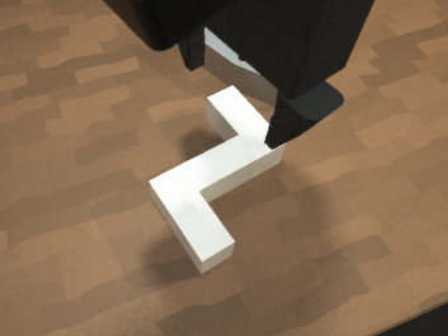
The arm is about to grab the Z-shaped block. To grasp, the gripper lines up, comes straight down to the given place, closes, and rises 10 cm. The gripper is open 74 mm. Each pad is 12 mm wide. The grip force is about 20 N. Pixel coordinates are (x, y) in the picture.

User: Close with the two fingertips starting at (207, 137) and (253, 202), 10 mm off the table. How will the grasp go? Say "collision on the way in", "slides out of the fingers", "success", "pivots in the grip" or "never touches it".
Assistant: success
